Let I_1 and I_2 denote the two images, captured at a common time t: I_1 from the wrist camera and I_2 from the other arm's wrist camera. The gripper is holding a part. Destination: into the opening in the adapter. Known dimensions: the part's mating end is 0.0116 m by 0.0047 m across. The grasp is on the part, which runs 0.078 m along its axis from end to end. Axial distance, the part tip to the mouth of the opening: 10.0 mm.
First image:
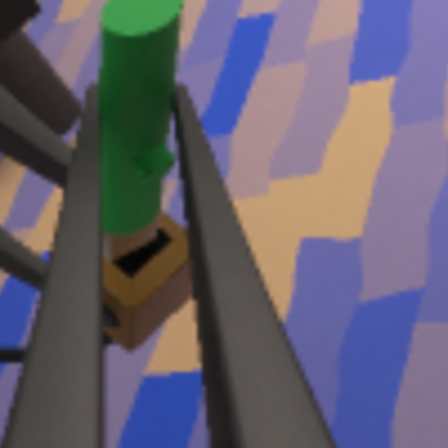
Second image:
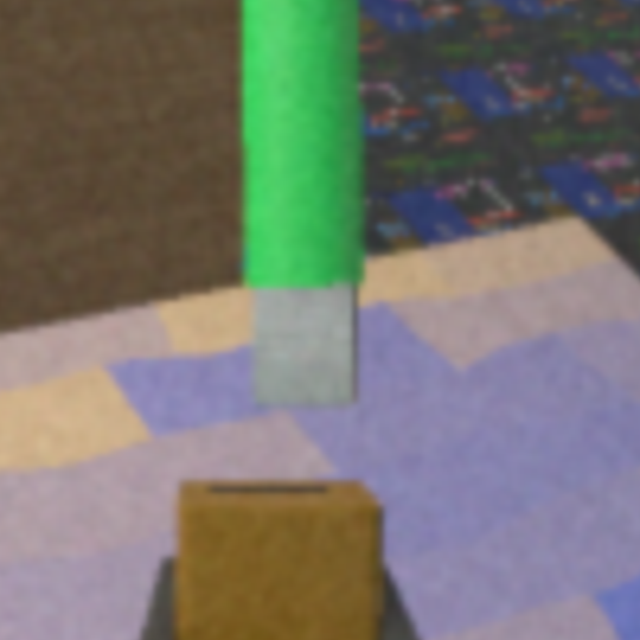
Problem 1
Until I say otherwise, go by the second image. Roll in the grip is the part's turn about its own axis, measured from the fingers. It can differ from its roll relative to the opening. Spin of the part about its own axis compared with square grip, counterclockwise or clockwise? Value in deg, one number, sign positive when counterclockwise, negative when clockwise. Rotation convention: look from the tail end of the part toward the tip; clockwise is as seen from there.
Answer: 31
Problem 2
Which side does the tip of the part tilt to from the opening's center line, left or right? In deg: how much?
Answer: 1° right
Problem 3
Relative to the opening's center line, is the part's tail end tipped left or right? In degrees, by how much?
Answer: 1° left
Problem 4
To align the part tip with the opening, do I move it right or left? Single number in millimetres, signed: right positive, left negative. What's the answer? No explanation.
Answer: -4.5
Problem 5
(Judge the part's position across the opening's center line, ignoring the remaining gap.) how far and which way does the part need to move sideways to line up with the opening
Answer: 4.5 mm left
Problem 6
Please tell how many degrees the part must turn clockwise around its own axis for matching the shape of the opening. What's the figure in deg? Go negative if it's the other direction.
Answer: -14
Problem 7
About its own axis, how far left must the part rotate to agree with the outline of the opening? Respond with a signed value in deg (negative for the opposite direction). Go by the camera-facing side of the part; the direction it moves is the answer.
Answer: -14
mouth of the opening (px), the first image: (141, 249)
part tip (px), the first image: (127, 242)
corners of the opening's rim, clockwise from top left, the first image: (109, 259), (151, 221), (172, 239), (130, 278)
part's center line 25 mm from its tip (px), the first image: (131, 183)
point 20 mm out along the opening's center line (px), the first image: (144, 206)
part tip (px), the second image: (307, 404)
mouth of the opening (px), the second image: (267, 489)
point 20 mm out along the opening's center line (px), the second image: (268, 318)
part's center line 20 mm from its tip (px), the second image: (304, 232)
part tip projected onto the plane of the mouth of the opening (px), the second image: (306, 489)
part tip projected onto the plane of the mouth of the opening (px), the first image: (126, 262)
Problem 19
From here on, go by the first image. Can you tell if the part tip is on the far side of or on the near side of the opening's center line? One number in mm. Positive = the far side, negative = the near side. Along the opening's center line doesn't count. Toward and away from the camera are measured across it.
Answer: -3.4
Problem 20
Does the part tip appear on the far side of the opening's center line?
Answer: no
